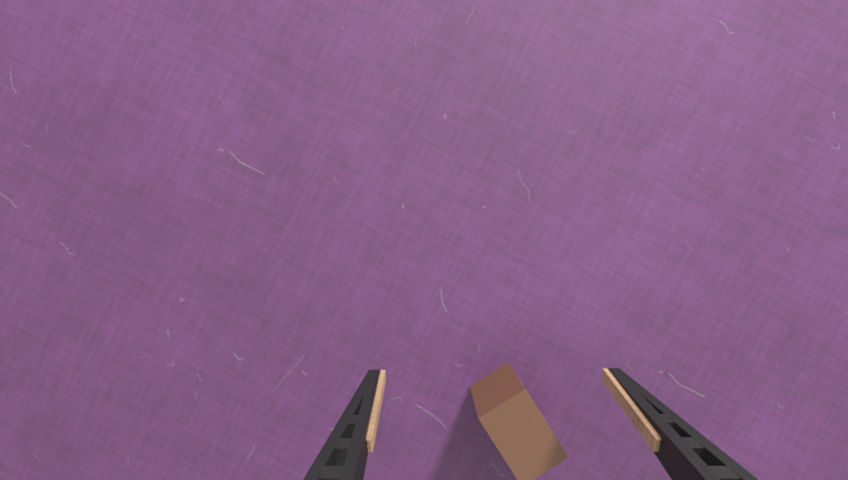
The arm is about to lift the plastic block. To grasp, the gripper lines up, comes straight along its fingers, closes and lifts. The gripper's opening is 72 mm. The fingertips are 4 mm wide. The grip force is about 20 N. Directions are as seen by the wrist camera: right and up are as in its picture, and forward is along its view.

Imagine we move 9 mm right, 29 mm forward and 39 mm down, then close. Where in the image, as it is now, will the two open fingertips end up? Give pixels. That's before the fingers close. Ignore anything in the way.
(414, 441) and (588, 441)

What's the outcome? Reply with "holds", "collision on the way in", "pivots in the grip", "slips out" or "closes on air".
slips out

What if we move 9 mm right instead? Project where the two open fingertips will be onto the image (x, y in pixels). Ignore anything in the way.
(413, 374) and (629, 373)

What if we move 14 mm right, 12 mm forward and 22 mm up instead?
(427, 303) and (624, 301)

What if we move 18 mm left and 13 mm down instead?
(333, 414) and (548, 413)

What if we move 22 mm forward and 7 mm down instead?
(391, 371) and (573, 370)

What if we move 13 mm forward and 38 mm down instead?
(389, 464) and (584, 464)

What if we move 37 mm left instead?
(276, 374) and (490, 373)
